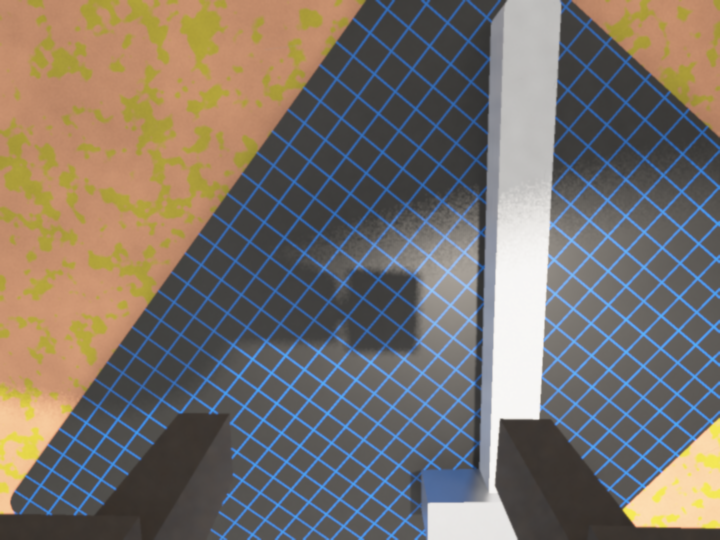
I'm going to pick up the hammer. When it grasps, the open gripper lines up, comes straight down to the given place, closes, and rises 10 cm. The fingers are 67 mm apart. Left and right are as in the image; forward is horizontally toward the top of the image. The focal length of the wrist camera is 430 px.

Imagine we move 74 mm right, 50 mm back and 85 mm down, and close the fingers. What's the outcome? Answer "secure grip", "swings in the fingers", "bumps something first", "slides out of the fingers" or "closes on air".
secure grip

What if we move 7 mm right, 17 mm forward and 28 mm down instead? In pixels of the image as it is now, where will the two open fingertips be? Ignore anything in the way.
(279, 342) and (494, 345)

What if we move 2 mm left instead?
(224, 443) and (485, 448)

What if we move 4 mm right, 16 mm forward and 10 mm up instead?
(233, 405) and (528, 410)

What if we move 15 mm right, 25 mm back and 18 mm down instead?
(303, 482) and (520, 486)

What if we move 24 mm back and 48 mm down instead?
(275, 426) and (453, 429)

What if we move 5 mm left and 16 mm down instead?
(232, 411) and (460, 415)

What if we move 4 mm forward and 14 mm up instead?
(213, 463) and (514, 468)
